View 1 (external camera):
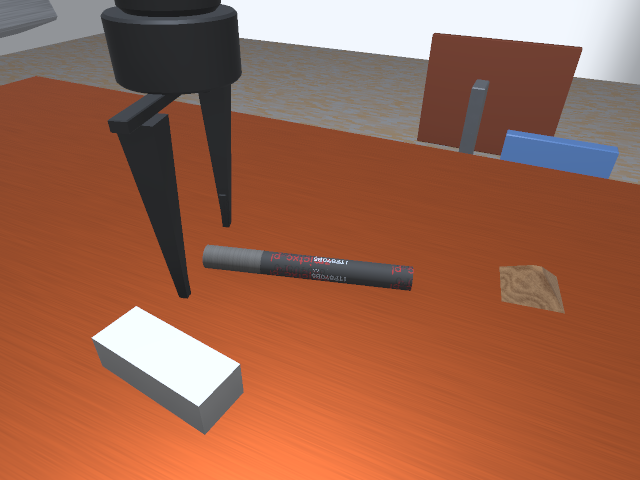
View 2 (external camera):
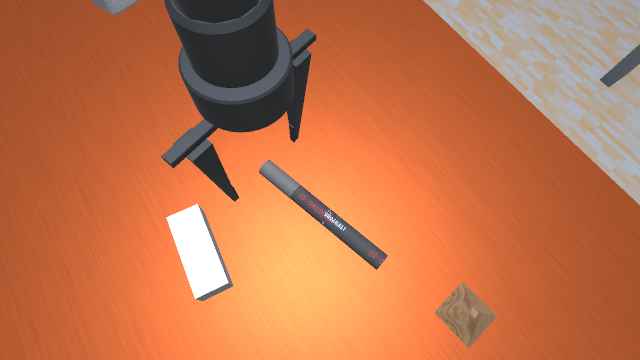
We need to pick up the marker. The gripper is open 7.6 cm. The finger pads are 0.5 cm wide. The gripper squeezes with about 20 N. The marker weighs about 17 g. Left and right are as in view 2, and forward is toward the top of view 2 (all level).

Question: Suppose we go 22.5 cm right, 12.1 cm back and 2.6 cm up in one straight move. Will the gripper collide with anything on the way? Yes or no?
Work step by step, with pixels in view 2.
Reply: Path of the gripper's tip: (265, 167) to (543, 297)
Height above the table: 0.8 cm to 3.4 cm
Nothing is in the way.
Answer: No
